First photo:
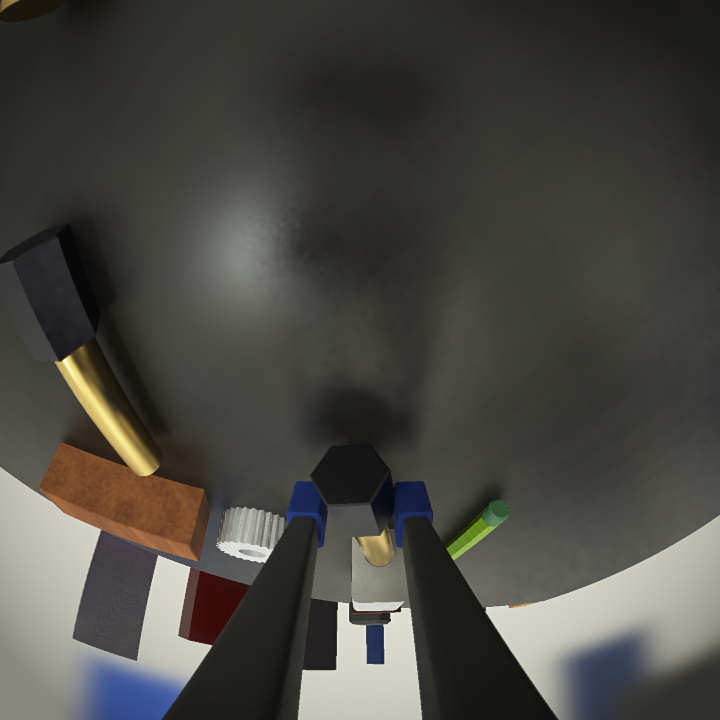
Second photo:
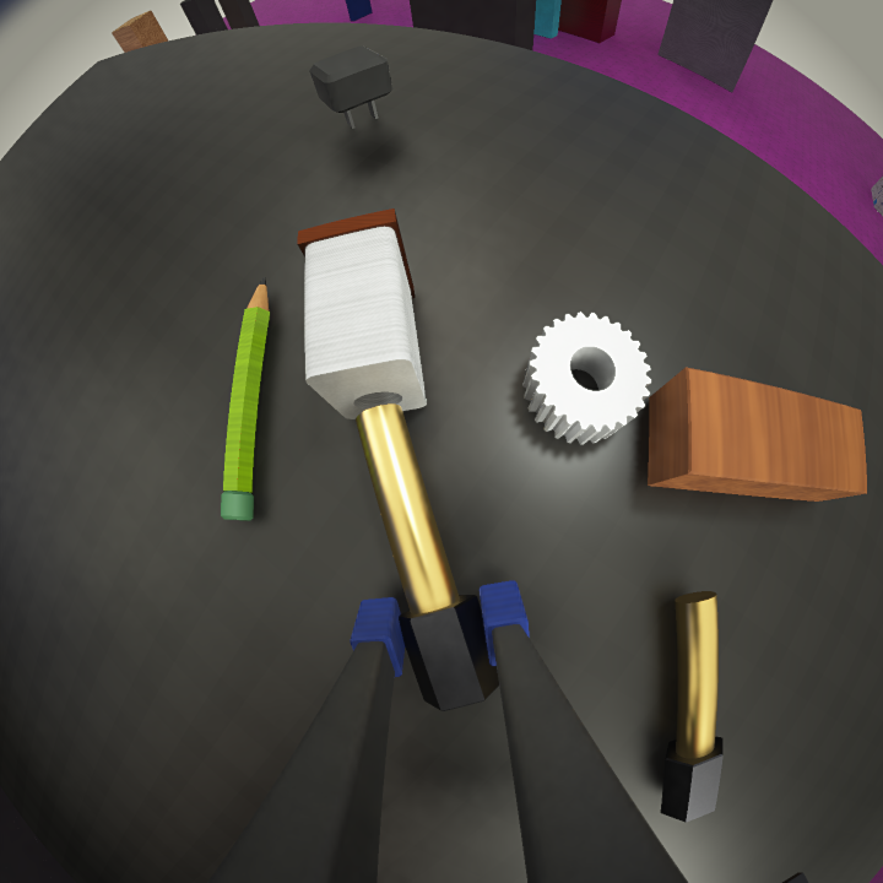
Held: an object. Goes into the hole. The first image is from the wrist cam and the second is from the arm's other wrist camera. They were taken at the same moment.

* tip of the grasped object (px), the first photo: (379, 553)
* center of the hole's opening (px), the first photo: (379, 553)
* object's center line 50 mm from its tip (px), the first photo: (363, 512)
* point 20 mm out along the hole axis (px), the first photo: (381, 540)
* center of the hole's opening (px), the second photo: (378, 401)
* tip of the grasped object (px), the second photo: (378, 414)
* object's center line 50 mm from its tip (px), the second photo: (433, 600)
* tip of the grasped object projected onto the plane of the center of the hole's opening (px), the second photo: (377, 399)
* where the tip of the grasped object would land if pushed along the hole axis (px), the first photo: (379, 555)

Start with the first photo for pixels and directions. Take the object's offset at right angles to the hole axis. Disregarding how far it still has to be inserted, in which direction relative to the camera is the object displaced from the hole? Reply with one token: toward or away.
toward
